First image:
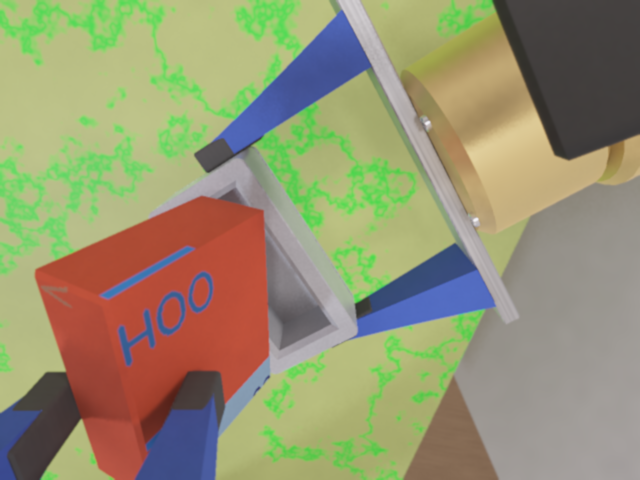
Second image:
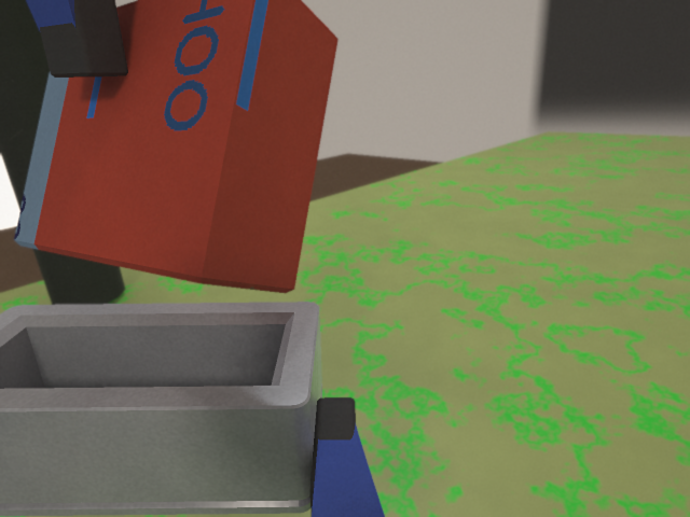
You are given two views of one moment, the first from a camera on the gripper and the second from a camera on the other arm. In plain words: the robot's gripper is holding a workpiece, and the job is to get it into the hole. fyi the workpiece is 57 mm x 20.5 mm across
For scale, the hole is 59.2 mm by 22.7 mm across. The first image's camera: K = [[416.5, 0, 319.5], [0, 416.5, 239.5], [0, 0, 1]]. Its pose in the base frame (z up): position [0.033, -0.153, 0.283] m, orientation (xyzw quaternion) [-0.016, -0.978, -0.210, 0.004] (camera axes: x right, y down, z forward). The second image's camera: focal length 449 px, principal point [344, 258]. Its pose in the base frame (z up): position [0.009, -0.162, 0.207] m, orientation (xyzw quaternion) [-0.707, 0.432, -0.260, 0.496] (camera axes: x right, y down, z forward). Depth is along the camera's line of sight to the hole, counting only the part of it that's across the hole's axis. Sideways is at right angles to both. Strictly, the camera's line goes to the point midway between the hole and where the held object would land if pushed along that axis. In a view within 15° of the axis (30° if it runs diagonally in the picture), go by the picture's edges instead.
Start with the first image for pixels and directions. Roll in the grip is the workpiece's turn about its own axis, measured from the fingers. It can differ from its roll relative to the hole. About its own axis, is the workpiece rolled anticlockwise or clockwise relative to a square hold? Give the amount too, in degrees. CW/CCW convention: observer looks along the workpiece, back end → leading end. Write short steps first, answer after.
Across its leading end, its midline runs from [215, 282] to [266, 299]
Square in the fingers, that would run from [216, 283] to [266, 298]
So it's rolled about 2° clockwise
So: clockwise, 2°

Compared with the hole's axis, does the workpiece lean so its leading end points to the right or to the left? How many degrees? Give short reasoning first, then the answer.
Leading end at [240, 290]
30 mm back along its center line: [163, 352]
If it were straight, that would be at [215, 354]
The difference has a component of 51.6 px to the left
At about 4.34 px/mm, that's 51.6 / 4.34 = 11.9 mm
Its back end leans asin(11.9 / 30) = 23° that way, so its leading end points to the right
So: right, 23°

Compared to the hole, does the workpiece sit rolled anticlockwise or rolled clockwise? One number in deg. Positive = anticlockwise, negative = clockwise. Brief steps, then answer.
Across its leading end, its midline runs from [215, 282] to [266, 299]
Matched to the hole, that would run from [221, 298] to [261, 283]
So it's rolled about 34° clockwise
So: -34

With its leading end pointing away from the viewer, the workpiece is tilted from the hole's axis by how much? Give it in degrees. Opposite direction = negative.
-14

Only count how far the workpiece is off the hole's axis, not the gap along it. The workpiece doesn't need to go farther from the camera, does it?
Yes, it does.

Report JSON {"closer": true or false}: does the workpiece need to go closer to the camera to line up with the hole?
{"closer": false}

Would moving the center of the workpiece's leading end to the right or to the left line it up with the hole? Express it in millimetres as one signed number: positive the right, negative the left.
4.0

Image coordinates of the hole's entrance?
[258, 278]

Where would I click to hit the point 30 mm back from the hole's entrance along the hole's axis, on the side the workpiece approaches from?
[241, 328]

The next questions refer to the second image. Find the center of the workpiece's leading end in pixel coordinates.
[142, 267]

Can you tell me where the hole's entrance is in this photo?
[132, 345]

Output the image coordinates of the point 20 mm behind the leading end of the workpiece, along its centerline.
[162, 164]

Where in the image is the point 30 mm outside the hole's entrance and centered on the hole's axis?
[100, 201]

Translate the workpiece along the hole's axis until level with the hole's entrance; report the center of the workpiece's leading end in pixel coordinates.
[157, 345]

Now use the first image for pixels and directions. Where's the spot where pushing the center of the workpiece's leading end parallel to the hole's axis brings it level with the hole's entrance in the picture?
[250, 266]
